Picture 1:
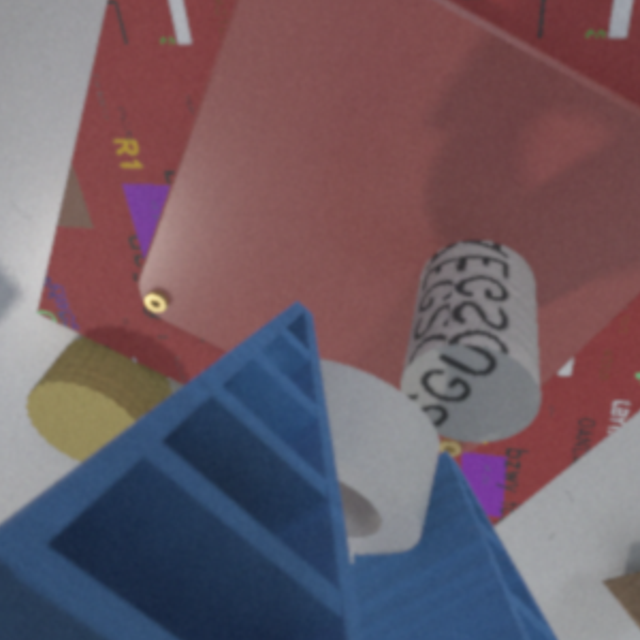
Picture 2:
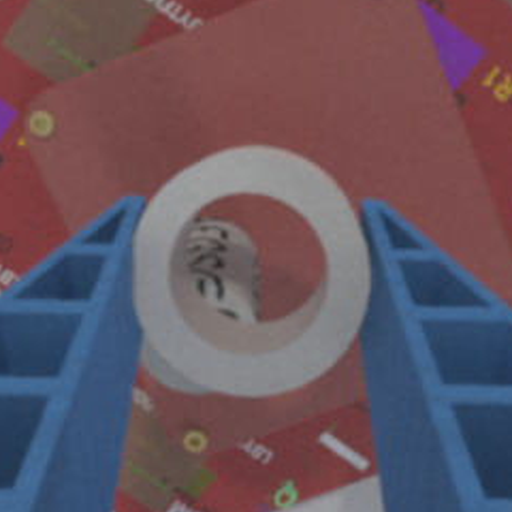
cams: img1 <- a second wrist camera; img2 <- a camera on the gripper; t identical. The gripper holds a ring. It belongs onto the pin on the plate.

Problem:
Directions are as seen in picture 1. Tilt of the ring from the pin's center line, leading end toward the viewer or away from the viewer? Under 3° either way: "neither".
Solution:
toward
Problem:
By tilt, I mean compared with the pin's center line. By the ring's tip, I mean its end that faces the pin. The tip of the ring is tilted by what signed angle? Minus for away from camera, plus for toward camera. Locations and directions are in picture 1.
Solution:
+11.5°
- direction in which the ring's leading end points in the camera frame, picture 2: [0.09, 0.03, 0.99]
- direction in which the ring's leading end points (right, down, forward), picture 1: [0.30, -0.69, 0.65]
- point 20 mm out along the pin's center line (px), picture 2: (181, 422)
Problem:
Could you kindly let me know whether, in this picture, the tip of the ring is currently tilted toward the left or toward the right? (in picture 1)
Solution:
The tip is tilted toward the right.
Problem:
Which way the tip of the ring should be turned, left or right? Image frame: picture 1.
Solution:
It should be turned to the left.
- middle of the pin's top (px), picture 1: (468, 396)
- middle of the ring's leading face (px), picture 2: (255, 251)
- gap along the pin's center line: 5.0 mm
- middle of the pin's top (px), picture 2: (196, 336)
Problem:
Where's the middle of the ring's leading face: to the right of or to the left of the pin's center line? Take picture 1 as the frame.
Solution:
left
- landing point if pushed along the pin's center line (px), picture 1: (342, 395)
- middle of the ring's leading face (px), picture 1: (335, 420)
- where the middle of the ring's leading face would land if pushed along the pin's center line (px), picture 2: (256, 238)
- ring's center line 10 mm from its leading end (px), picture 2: (249, 268)
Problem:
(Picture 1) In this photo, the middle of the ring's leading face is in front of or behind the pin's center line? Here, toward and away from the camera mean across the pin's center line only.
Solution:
behind
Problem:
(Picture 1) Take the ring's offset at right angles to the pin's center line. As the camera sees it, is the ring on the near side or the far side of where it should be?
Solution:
the far side
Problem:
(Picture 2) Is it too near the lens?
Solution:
Yes
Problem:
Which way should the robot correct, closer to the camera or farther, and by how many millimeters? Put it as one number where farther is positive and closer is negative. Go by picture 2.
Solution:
+17.4 mm
